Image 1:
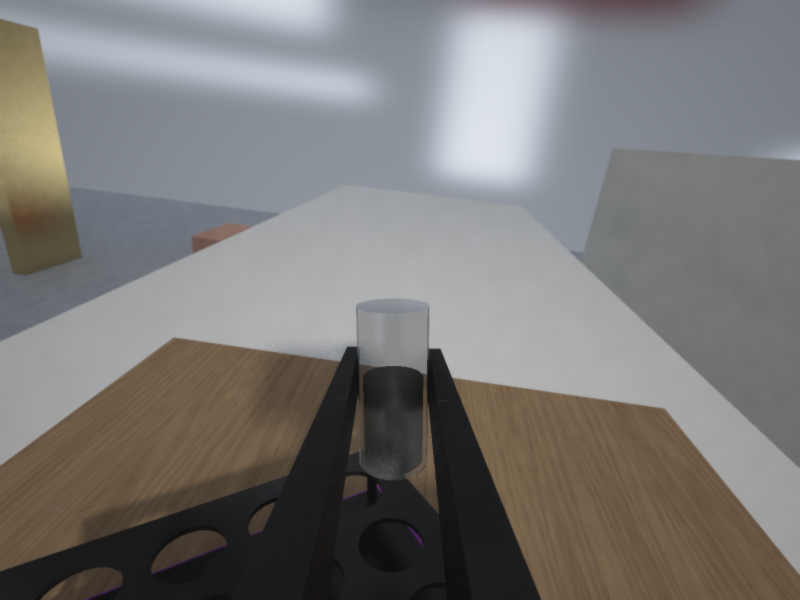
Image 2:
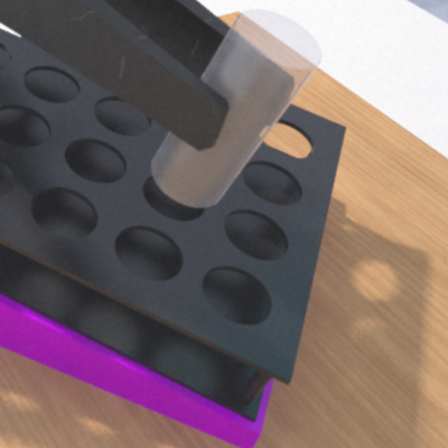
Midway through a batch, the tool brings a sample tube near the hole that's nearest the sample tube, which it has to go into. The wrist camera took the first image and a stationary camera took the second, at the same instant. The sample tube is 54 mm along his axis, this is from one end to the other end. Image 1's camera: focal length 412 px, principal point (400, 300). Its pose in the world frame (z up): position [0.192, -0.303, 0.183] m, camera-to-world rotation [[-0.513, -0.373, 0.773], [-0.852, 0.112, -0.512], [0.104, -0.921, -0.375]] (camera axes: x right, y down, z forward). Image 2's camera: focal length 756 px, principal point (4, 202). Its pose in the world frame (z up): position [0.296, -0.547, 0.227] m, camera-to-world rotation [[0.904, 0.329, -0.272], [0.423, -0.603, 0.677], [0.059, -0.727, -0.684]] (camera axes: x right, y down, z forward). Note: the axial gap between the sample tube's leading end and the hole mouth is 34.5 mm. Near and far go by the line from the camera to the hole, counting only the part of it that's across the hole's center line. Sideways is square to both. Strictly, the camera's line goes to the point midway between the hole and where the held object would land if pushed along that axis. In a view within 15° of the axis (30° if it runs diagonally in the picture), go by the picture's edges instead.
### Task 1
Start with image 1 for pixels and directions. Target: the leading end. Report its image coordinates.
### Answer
(393, 461)
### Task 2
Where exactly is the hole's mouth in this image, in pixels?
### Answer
(391, 543)
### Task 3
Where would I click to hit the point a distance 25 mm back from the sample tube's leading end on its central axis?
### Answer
(393, 392)
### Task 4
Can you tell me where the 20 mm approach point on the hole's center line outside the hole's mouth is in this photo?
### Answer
(392, 496)
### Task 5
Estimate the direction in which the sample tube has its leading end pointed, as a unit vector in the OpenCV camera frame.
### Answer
[0.00, 0.98, 0.19]
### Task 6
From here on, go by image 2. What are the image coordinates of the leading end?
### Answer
(185, 180)
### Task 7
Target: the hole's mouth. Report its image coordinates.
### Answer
(148, 252)
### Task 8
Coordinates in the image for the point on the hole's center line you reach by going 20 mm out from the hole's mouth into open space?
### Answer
(169, 212)
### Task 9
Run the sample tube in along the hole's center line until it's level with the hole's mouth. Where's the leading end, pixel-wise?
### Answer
(148, 251)
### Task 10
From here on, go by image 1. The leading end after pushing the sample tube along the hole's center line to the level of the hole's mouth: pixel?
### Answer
(391, 543)
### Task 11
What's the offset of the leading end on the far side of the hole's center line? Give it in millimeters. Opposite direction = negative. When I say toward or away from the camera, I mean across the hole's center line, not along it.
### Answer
-0.2
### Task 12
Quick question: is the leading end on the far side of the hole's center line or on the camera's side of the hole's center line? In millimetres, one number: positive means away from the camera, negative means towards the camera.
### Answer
-0.2
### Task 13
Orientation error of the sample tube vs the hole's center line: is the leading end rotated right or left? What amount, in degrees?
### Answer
2° right
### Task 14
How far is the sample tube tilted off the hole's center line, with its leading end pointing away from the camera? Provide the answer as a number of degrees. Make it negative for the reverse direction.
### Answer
-4
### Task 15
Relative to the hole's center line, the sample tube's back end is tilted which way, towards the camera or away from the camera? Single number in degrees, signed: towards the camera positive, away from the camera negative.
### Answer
-4
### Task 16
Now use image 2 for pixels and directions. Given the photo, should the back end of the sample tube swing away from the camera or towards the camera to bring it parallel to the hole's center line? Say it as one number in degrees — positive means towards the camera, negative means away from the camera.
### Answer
-1
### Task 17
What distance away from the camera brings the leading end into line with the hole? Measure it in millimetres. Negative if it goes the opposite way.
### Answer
-0.2
